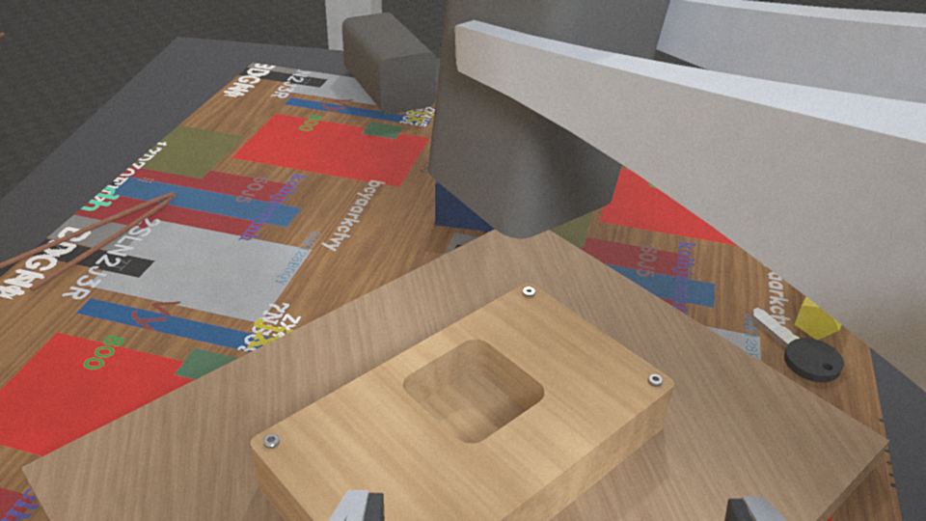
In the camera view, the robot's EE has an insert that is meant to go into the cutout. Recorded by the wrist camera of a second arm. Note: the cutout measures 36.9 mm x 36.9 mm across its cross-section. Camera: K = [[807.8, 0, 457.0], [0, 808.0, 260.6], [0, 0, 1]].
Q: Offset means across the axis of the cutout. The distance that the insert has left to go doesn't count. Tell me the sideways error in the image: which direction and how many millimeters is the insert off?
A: Right, 9 mm
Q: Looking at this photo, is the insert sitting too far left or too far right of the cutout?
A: It's sitting too far right.
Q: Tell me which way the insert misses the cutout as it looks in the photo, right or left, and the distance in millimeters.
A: Right, 9 millimeters
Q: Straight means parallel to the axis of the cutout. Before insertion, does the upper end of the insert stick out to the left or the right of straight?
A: right
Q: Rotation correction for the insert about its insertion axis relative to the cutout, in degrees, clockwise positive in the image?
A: -3
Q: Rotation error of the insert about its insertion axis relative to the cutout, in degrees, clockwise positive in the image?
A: +3
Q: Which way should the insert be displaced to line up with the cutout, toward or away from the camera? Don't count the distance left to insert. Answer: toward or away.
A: away
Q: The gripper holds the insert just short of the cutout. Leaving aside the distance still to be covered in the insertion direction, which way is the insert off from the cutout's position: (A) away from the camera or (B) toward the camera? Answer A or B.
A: B
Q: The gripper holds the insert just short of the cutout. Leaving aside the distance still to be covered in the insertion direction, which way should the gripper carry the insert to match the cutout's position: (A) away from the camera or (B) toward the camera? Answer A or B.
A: A
